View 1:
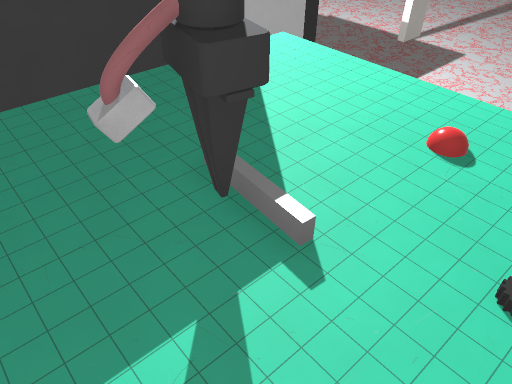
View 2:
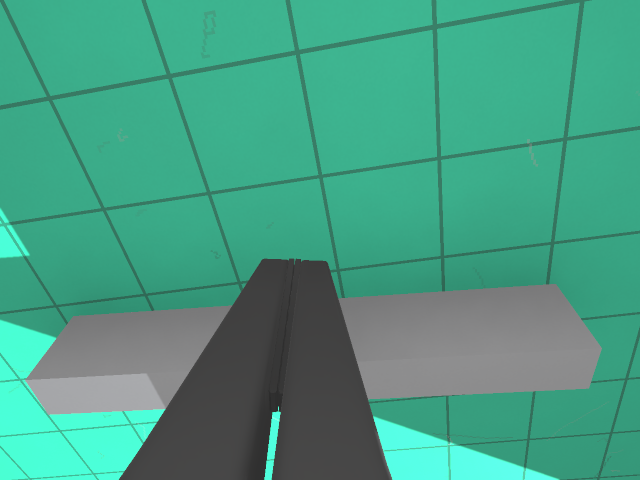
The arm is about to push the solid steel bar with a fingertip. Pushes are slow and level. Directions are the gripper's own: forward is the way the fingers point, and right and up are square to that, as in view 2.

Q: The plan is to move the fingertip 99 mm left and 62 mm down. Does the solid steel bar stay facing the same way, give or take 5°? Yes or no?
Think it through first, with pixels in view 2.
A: The push goes from (295, 267) to (1, 408).
In view 2, it goes mostly left.
The center of mass is at (304, 348). Projected to the push's height, it's at (303, 366).
The push's line passes above the center of mass.
Pushing left, above the center of mass, turns it counterclockwise.
Answer: No
